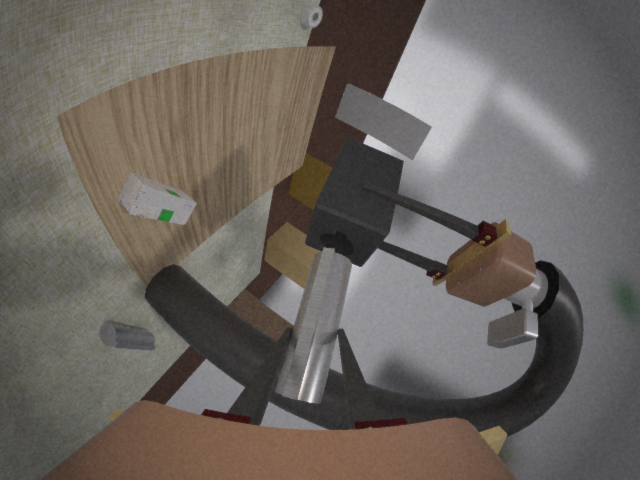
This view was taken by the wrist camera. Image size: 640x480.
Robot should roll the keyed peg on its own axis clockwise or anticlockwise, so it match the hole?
clockwise
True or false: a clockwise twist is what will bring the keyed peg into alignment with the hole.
True
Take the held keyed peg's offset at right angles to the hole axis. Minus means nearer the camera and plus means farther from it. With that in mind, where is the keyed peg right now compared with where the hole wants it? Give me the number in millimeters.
-4.9 mm
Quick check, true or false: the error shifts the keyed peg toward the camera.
True
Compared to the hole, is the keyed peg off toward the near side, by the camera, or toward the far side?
Toward the near side, 4.9 mm.
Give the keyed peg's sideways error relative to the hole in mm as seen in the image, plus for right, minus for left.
+2.2 mm
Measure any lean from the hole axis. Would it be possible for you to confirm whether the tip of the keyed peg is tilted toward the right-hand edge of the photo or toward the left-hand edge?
It is tilted toward the left-hand edge.
